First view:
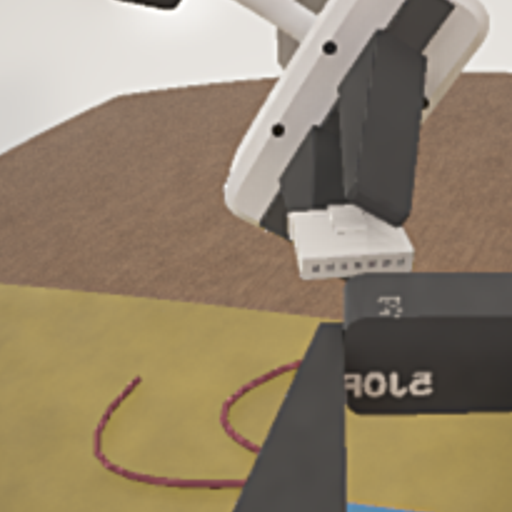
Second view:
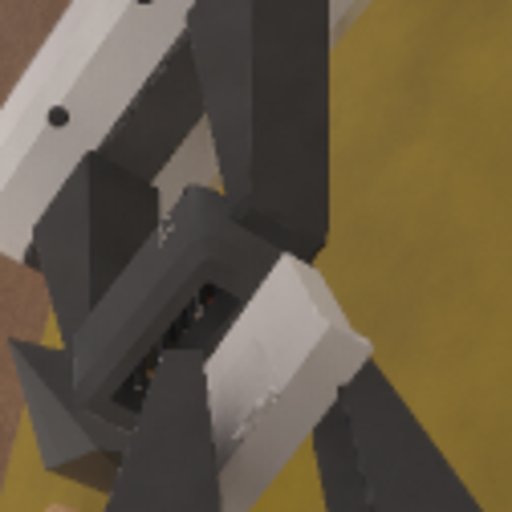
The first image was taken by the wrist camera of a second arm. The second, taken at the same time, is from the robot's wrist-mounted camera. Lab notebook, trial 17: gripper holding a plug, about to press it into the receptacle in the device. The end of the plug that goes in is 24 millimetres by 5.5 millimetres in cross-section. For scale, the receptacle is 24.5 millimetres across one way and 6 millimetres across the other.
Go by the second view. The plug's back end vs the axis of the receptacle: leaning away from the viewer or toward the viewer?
toward
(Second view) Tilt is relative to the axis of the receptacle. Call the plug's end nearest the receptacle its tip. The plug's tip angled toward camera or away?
away
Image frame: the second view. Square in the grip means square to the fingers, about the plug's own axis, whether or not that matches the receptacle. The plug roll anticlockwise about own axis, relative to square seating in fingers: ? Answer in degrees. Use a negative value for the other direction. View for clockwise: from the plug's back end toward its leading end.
-31
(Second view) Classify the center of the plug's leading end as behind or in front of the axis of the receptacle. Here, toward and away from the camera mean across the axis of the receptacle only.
in front
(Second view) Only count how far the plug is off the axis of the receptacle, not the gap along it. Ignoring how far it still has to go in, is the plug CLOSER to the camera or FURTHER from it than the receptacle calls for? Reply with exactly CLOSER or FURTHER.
CLOSER
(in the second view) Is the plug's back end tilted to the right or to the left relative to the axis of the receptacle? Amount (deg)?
6° right
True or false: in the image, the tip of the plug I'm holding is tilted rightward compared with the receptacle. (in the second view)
False
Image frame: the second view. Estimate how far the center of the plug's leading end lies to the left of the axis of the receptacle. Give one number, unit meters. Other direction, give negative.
-0.0099
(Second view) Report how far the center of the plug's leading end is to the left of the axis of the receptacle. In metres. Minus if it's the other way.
-0.0099
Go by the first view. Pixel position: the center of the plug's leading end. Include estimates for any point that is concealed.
(358, 265)
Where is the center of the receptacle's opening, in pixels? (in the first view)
(435, 298)
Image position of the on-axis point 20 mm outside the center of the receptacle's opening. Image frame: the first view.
(424, 247)
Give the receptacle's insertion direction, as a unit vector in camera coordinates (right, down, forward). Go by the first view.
[0.01, 0.68, -0.73]
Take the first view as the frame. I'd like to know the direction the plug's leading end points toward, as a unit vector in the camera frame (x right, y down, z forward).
[0.17, 0.67, -0.72]
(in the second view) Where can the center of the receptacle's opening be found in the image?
(173, 351)
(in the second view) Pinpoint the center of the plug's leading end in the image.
(248, 337)
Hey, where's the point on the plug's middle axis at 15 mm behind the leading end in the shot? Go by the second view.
(273, 401)
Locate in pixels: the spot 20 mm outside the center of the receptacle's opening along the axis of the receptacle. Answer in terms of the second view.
(181, 447)
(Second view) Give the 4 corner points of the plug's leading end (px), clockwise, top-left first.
(284, 251), (320, 271), (213, 418), (178, 401)
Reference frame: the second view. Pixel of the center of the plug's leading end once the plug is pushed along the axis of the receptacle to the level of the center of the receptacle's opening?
(237, 279)
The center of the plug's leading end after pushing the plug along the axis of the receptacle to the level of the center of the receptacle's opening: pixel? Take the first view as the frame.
(360, 301)
